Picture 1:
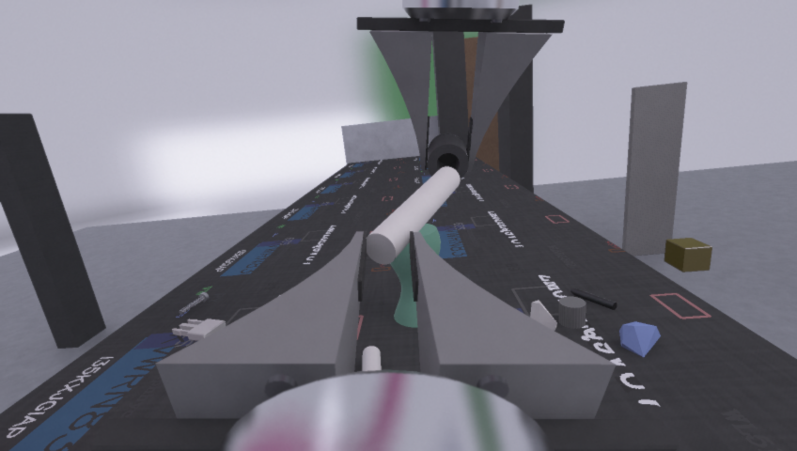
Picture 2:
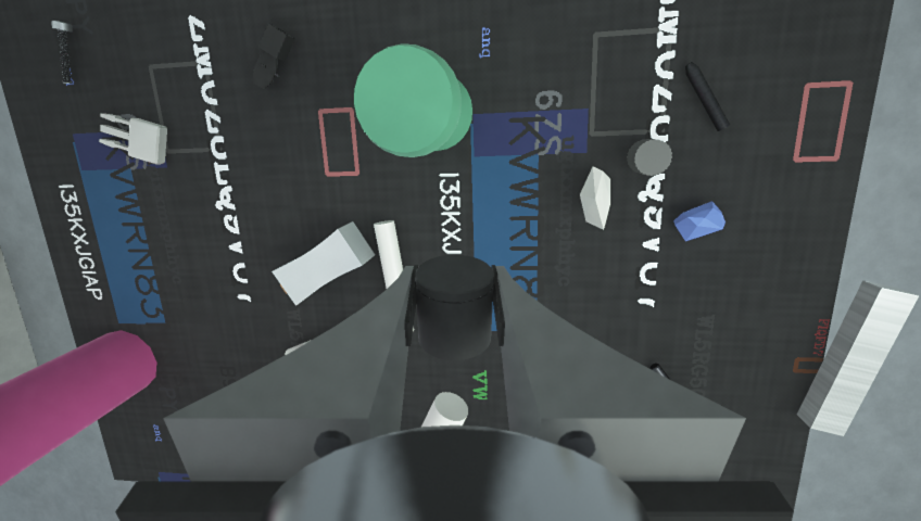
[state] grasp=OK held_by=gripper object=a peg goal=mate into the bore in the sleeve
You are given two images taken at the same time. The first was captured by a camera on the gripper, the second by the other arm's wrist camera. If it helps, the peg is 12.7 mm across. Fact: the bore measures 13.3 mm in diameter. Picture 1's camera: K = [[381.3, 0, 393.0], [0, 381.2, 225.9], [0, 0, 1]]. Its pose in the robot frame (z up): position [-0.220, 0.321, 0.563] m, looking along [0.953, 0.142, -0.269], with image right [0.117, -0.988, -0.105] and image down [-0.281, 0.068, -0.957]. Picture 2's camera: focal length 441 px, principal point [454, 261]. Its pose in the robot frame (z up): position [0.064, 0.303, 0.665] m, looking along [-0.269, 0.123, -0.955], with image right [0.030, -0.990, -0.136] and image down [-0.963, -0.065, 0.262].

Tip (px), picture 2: [451, 406]
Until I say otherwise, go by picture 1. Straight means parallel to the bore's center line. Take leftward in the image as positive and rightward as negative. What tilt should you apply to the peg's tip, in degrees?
21°
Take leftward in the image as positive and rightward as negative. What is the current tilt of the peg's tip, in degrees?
-21°
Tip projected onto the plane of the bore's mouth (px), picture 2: [451, 341]
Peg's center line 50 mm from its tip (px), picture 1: [407, 221]
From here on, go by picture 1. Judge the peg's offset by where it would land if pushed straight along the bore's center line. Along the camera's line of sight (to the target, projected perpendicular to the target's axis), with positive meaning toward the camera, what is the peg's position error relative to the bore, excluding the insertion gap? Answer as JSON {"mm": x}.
{"mm": 3}
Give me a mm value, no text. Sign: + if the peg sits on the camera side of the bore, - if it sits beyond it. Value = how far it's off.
3
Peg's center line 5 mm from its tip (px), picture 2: [446, 415]
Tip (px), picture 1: [447, 178]
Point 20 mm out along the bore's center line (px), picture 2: [454, 382]
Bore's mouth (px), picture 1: [447, 164]
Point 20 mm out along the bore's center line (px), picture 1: [449, 177]
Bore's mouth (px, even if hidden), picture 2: [454, 336]
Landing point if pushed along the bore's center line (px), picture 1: [446, 160]
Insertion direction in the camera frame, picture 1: [0.09, -0.48, 0.87]
